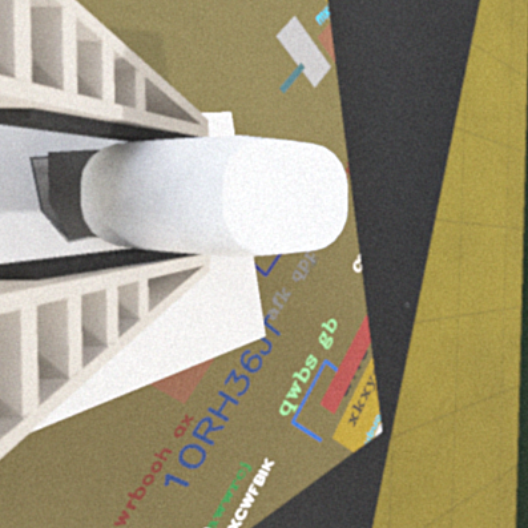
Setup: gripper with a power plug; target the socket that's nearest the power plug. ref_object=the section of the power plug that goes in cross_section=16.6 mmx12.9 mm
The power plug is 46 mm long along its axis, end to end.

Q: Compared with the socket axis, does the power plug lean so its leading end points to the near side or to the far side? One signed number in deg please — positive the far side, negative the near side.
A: 5
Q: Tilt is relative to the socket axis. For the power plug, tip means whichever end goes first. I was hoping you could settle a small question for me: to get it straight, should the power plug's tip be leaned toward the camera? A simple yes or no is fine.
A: Yes
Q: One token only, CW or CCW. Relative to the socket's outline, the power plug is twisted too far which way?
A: CW
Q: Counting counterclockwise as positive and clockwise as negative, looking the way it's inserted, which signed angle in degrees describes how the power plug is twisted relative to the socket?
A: -8°
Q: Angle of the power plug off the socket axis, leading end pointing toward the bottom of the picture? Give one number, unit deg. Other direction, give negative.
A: -1
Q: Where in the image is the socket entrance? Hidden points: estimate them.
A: (101, 194)
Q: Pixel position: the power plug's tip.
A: (109, 194)
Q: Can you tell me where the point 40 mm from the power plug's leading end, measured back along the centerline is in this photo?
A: (263, 196)
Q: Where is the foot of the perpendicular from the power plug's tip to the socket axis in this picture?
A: (110, 194)
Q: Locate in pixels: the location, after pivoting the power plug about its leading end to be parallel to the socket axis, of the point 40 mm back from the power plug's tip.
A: (285, 188)
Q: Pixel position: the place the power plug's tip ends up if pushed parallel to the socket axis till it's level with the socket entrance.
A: (100, 195)
